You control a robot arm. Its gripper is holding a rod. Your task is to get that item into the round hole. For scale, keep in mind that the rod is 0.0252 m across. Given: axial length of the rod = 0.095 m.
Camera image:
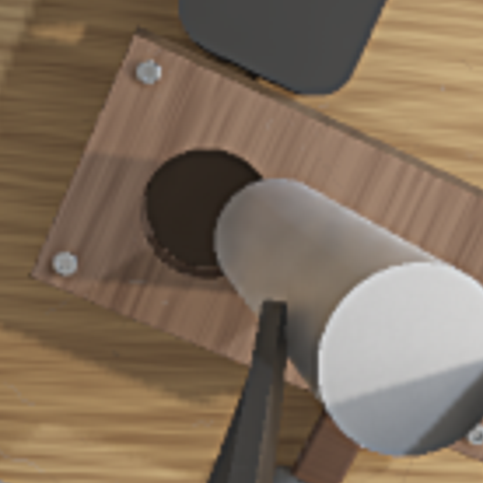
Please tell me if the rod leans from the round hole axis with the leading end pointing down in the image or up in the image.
Up
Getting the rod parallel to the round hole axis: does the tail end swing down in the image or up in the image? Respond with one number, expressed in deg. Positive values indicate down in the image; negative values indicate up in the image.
-2
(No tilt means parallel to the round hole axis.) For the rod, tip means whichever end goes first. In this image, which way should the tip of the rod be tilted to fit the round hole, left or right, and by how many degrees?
Right, 8 degrees
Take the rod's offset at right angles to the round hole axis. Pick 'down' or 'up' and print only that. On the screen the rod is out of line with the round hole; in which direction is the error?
down
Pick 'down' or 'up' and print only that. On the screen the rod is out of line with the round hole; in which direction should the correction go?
up
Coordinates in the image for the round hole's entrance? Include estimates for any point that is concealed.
[208, 214]
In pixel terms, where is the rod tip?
[277, 239]
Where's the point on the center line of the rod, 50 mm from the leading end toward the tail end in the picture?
[333, 289]
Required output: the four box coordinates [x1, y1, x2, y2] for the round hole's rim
[140, 148, 274, 279]
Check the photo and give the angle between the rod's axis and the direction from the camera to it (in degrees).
14°
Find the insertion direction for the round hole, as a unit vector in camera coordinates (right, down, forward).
[-0.17, -0.18, 0.97]
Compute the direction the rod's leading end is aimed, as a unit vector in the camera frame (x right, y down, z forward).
[-0.30, -0.21, 0.93]
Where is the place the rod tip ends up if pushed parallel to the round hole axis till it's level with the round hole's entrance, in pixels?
[276, 237]
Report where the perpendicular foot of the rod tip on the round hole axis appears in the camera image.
[207, 216]
